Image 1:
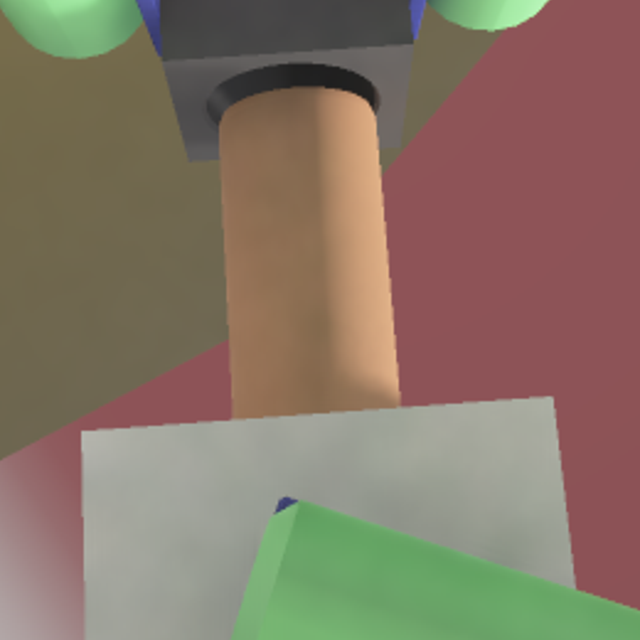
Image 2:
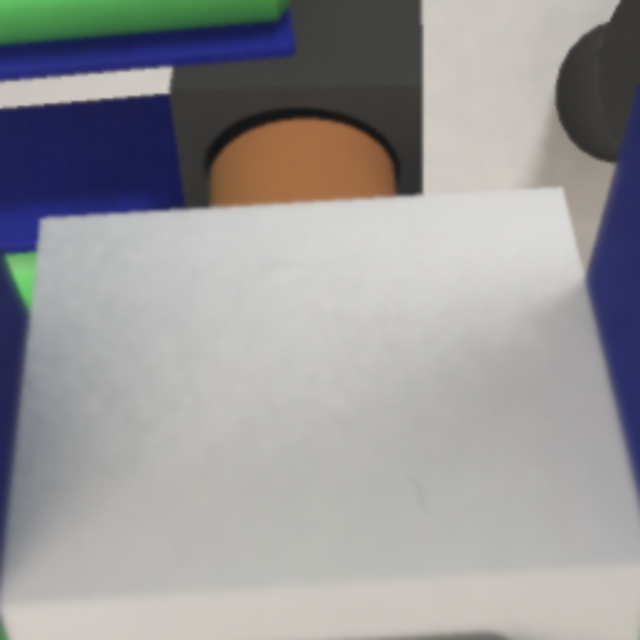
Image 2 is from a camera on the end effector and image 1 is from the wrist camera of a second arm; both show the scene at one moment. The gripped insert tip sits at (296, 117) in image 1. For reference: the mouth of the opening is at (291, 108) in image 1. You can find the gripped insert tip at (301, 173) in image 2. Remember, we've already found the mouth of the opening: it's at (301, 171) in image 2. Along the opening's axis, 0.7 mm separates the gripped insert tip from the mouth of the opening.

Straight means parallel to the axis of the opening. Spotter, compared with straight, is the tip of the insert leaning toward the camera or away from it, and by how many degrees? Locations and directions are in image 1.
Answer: Toward the camera, 5°
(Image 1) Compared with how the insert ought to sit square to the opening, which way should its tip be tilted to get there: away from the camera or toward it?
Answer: Away from the camera
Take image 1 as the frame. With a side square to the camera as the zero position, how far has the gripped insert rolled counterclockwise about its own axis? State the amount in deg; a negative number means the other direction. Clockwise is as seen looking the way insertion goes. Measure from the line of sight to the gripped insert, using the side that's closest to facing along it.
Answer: 0
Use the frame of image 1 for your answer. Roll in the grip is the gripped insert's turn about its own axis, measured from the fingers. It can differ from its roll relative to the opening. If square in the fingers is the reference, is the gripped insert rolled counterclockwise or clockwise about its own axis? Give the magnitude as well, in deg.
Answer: 0 deg
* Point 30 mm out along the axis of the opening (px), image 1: (321, 546)
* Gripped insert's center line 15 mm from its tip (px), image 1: (311, 327)
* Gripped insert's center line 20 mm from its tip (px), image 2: (311, 324)
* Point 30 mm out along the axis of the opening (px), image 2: (285, 409)
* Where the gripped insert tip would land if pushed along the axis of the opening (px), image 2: (301, 168)
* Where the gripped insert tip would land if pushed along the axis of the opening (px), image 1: (295, 107)
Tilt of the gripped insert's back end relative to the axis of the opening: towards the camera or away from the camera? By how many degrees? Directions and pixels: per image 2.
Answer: Towards, 1 deg
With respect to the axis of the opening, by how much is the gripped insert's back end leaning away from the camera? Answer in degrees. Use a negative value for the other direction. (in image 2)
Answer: -1
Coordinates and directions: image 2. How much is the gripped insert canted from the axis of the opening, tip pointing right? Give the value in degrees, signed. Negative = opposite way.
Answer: -5
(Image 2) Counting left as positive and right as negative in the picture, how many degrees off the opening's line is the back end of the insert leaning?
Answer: -5°
